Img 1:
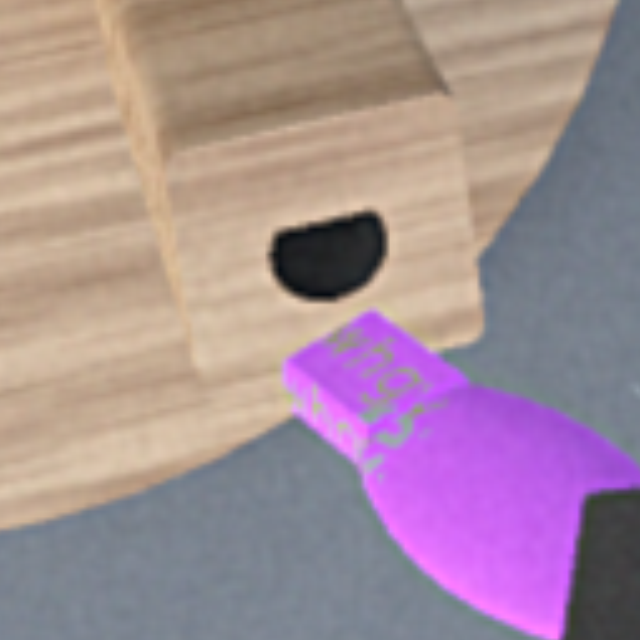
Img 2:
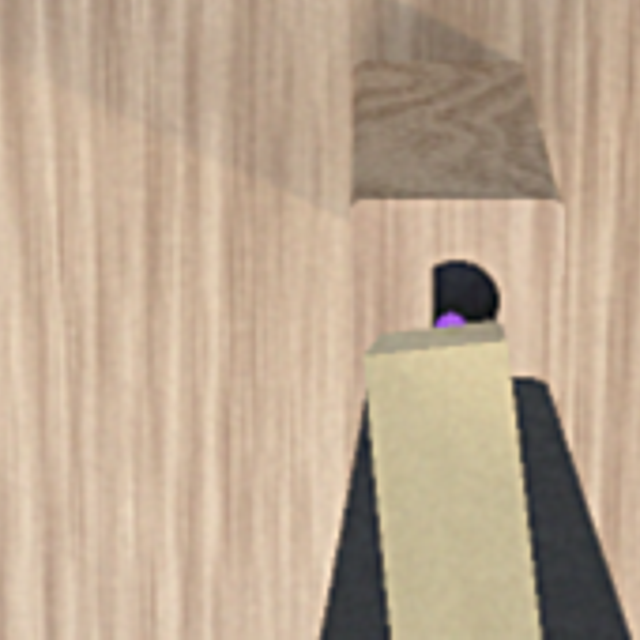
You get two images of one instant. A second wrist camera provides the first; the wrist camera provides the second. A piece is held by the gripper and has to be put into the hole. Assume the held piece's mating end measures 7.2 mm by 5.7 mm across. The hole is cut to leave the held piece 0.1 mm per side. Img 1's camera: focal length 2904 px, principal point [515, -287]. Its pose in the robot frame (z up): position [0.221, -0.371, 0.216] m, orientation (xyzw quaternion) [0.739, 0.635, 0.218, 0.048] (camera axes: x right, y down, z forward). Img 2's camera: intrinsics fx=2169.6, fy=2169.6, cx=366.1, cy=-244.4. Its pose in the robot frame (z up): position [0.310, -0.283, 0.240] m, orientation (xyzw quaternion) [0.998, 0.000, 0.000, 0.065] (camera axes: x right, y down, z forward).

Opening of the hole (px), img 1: [328, 249]
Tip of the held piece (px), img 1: [336, 361]
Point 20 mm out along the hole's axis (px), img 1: [403, 438]
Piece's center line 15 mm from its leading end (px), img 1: [481, 475]
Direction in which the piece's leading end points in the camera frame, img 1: [-0.56, -0.22, 0.80]
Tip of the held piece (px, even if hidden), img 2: [459, 383]
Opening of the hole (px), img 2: [456, 302]
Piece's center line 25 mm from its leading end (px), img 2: [458, 411]
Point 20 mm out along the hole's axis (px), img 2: [467, 403]
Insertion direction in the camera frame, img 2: [0.00, -0.13, 0.99]
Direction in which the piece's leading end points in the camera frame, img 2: [0.05, 0.21, 0.98]
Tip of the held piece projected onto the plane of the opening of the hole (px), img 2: [453, 324]
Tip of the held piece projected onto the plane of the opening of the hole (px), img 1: [296, 254]
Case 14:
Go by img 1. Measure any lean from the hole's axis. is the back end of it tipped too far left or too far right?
right
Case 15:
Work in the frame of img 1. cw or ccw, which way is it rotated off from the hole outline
ccw
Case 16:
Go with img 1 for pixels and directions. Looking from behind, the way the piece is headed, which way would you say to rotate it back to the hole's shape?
Clockwise.
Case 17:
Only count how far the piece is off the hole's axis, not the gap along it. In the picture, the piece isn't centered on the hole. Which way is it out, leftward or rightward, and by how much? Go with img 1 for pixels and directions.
Leftward, 1.9 mm
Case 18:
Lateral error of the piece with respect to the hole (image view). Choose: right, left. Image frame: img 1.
Left
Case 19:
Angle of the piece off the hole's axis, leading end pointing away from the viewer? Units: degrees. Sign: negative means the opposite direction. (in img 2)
20
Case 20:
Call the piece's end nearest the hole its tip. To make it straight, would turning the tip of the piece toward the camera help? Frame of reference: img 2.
Yes
